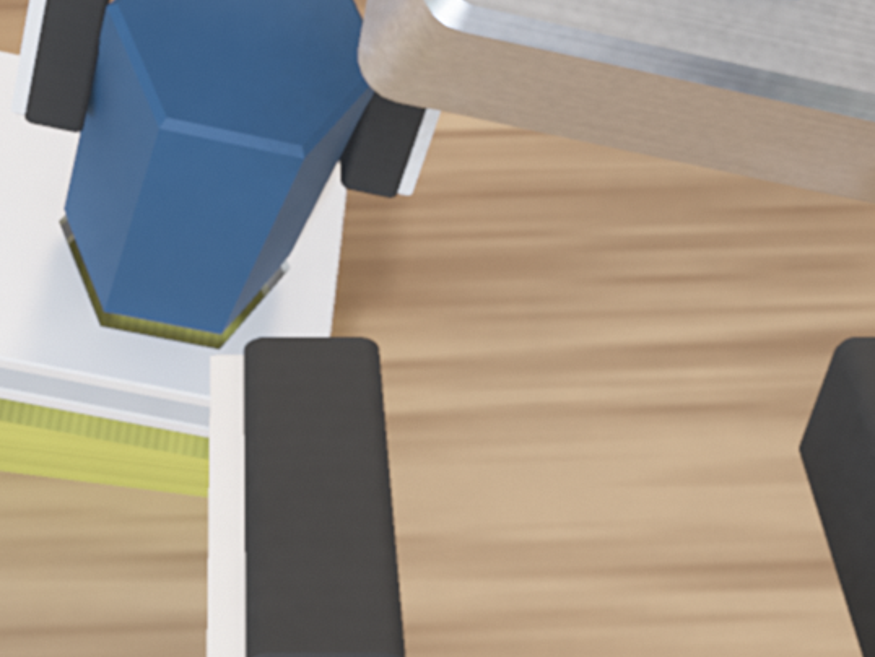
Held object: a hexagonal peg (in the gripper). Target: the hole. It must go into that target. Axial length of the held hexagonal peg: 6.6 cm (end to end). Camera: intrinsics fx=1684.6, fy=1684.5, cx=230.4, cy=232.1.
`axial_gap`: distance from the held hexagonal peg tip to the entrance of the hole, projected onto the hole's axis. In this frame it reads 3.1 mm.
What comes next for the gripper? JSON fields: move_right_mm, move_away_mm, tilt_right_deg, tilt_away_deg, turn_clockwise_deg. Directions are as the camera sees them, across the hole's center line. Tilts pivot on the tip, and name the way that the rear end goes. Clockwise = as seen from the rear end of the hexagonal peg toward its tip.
{"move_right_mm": 0.4, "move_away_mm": -0.3, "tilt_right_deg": 0, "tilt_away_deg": 0, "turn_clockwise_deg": 0}
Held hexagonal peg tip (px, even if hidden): [176, 235]
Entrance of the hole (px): [175, 244]
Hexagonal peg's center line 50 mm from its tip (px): [228, 90]
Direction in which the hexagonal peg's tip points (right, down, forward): [-0.18, 0.43, 0.88]
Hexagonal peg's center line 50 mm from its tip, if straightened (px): [228, 90]
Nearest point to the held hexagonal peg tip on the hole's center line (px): [178, 237]
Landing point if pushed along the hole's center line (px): [174, 242]
